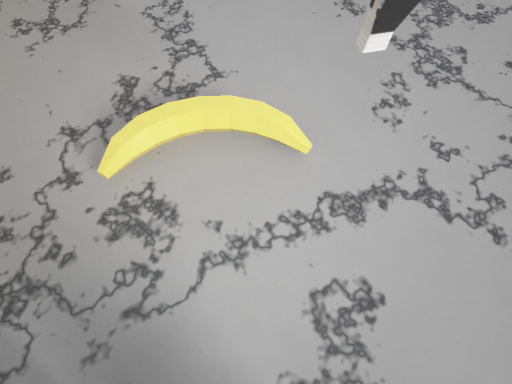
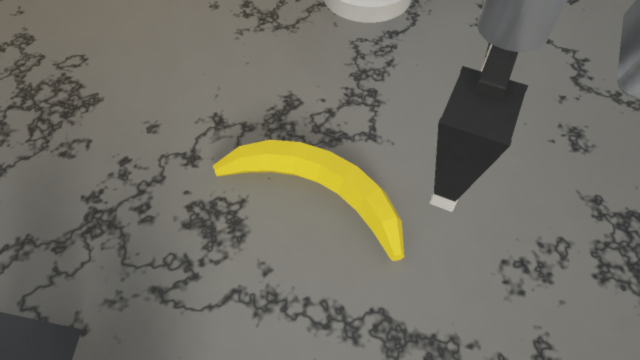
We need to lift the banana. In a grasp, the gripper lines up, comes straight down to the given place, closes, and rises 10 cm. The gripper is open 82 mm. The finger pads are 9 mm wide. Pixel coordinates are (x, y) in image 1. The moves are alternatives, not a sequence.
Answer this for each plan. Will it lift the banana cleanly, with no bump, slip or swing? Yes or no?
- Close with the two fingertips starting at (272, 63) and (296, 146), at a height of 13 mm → No
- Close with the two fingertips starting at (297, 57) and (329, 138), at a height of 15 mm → No
